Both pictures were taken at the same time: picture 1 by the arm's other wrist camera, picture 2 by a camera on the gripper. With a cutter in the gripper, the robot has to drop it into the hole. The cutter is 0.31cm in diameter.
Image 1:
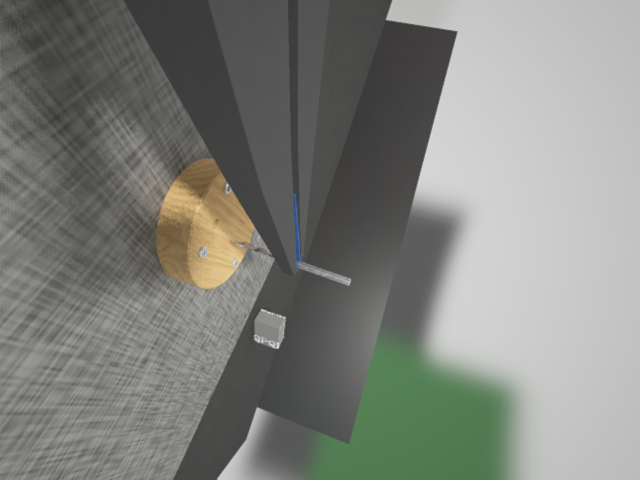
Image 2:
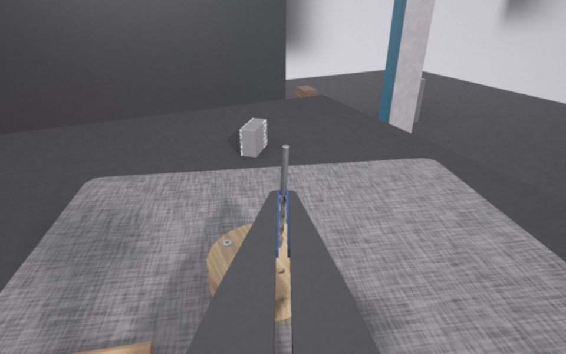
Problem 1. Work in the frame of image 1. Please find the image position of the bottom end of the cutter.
[235, 241]
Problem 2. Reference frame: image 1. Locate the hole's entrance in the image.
[216, 223]
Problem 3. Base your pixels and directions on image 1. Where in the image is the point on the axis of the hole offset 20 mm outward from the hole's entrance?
[257, 236]
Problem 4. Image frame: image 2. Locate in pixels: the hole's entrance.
[280, 270]
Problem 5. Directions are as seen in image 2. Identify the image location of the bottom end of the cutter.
[280, 246]
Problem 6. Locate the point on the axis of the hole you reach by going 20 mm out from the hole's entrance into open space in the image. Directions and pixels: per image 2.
[280, 238]
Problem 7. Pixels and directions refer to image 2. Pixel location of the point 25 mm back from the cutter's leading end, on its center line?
[282, 205]
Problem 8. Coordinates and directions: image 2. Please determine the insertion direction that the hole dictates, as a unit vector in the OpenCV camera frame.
[0.00, 0.89, 0.46]
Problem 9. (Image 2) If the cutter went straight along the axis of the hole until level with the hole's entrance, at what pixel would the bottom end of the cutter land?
[280, 257]
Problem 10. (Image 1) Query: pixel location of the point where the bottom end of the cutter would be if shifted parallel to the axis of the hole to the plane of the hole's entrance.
[220, 237]
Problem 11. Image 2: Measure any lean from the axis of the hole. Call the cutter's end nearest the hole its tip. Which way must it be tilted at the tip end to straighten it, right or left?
right
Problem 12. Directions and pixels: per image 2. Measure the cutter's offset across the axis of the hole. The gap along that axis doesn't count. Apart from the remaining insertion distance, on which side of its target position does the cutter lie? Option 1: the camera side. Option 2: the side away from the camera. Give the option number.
2
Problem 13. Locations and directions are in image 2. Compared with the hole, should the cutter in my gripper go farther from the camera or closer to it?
It should go closer to the camera.
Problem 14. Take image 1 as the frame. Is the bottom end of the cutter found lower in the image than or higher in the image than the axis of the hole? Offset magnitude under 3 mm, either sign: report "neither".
lower
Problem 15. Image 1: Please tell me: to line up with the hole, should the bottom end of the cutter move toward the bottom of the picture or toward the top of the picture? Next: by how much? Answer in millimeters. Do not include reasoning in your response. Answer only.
5 mm up
